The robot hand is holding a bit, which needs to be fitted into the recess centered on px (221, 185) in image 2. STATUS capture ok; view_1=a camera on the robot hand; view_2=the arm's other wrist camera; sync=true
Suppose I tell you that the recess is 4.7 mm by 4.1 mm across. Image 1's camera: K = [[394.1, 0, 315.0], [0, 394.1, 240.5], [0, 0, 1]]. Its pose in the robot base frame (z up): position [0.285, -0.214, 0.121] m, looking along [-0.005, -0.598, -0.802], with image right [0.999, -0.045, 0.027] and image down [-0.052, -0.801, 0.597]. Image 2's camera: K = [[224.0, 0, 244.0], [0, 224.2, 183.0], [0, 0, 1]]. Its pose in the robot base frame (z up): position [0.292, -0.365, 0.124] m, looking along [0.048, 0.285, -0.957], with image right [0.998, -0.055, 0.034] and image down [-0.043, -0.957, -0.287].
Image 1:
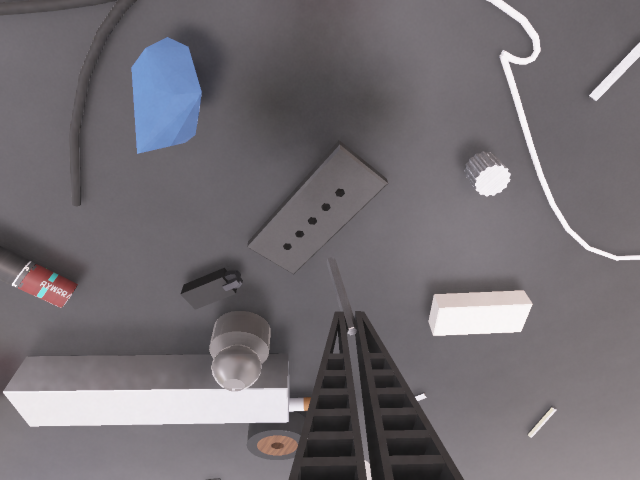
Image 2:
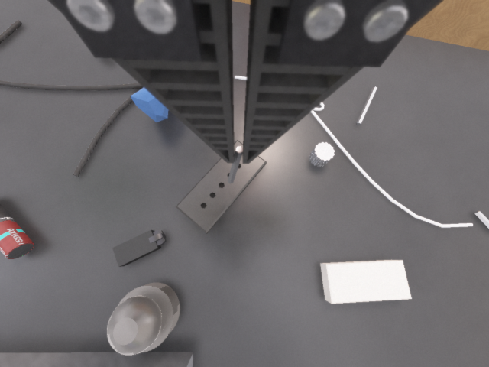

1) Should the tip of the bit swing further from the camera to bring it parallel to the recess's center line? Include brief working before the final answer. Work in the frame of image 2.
Tip at (230, 181)
30 mm back along its center line: (236, 160)
If it were straight, that would be at (229, 163)
The difference has a component of 1.8 px further from the camera
At about 1.86 px/mm, that's 1.8 / 1.86 = 1.0 mm
Its tail end leans asin(1.0 / 30) = 2° that way, so its tip points nearer to the camera
Final answer: yes

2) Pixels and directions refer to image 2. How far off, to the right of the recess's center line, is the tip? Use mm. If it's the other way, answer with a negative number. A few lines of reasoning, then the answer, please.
Tip at (230, 181), recess at (221, 185)
Gap along the axis ≈ 24.2 mm
Pushed straight in, it lands at (231, 190)
Its miss has a component of 9.0 px to the right
Scale that way ≈ 1.37 px/mm
Offset = 9.0 / 1.37 = 6.6 mm
Final answer: 6.6

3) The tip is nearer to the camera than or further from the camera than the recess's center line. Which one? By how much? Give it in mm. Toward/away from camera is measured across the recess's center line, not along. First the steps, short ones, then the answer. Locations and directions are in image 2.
Image 2: tip at (230, 181), recess at (221, 185)
Image 1: tip at (330, 260), recess at (312, 220)
Let g be the gap along the axis, d the offset away from image 2's camera, and s the offset to the right in image 2
s ≈ 6.6 mm
In image 2 it looks 1.3 mm out along the axis: 0.29 g + 0.96 d - 0.07 s = 1.3
In image 1 it looks 17.3 mm out along the axis: 0.56 g - 0.82 d - 0.11 s = 17.3
Solving: g = 24.2 mm, d = -5.5 mm
Final answer: nearer, 5.5 mm

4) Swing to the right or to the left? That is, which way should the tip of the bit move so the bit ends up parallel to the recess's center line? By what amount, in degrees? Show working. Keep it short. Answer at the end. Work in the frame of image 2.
Tip at (230, 181)
30 mm back along its center line: (236, 160)
If it were straight, that would be at (229, 163)
The difference has a component of 7.6 px to the right
At about 1.99 px/mm, that's 7.6 / 1.99 = 3.8 mm
Its tail end leans asin(3.8 / 30) = 7° that way, so its tip points to the left
Final answer: right, 7°
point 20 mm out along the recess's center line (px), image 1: (313, 246)
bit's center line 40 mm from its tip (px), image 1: (351, 327)
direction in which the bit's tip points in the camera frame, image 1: [-0.15, -0.55, 0.82]
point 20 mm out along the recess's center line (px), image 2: (219, 176)
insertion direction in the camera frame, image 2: [-0.03, 0.29, 0.96]
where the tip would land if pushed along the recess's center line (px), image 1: (327, 228)

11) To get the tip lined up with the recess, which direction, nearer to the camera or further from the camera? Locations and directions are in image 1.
nearer

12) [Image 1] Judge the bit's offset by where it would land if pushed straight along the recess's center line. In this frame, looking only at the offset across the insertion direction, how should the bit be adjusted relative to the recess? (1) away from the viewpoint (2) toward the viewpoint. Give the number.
2
